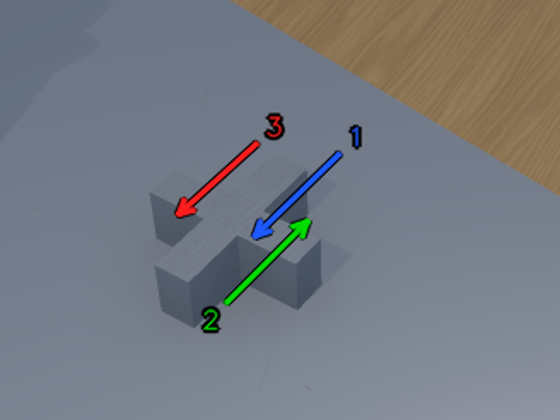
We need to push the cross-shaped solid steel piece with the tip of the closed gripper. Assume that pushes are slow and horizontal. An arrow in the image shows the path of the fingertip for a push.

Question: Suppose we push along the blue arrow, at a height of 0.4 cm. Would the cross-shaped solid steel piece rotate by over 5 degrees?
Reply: No
